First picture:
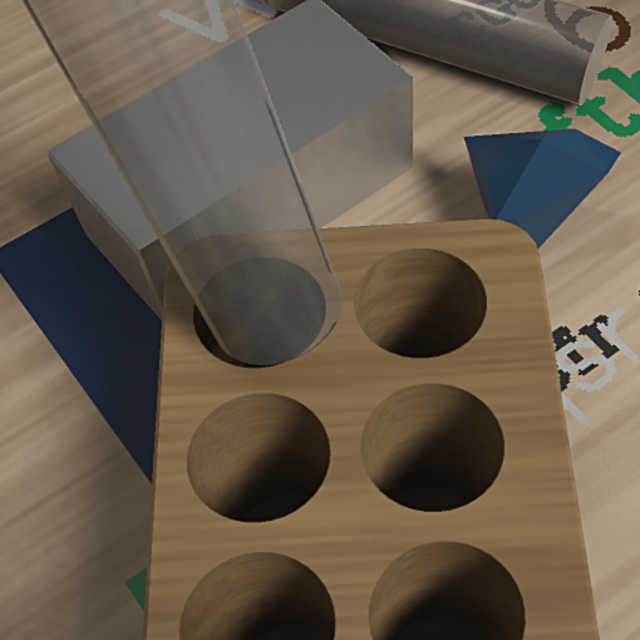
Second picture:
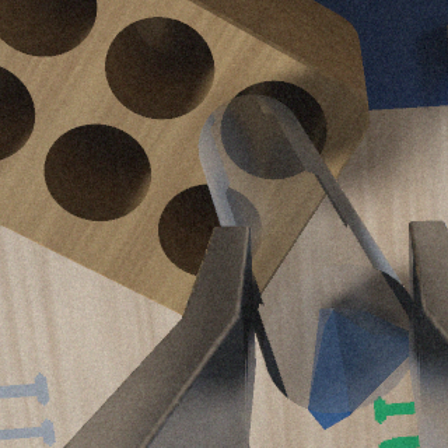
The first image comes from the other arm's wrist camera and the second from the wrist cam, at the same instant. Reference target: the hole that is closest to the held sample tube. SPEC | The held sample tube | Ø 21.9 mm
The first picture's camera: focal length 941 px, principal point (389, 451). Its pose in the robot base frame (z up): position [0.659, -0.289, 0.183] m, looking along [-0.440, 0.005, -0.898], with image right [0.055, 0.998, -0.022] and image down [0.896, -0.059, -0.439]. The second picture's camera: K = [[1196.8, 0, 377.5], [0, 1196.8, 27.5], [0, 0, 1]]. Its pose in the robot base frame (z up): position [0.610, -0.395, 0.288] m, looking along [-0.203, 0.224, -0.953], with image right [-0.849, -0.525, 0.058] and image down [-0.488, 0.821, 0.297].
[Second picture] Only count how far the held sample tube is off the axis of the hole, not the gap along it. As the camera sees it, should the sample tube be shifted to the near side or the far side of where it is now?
the near side
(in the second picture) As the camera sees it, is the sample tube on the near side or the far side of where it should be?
the far side
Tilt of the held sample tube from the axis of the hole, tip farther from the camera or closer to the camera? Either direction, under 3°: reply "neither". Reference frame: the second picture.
farther
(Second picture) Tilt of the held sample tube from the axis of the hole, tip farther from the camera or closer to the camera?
farther
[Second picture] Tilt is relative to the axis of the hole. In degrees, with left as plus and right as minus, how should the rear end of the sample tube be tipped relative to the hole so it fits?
+10°
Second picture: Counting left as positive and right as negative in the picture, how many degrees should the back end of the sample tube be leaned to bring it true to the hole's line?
10°
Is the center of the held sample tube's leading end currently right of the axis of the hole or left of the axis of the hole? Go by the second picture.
left
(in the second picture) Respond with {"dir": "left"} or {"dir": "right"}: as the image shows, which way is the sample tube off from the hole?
{"dir": "left"}
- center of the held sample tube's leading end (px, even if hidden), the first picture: (279, 314)
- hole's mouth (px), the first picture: (259, 311)
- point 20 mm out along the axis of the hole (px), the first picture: (240, 234)
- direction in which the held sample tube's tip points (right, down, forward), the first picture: [0.20, 0.52, 0.83]
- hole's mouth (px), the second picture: (274, 130)
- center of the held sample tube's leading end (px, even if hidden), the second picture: (250, 143)
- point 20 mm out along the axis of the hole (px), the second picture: (271, 169)
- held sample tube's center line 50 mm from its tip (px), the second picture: (291, 229)
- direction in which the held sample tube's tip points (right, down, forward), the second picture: [-0.24, -0.20, 0.95]
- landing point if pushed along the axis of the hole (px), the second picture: (251, 137)
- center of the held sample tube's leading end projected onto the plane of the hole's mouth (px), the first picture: (281, 326)
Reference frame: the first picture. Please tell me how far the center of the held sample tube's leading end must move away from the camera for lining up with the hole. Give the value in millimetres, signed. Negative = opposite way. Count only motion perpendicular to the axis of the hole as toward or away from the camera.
4
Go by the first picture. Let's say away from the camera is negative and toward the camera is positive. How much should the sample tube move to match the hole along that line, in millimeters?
-4 mm
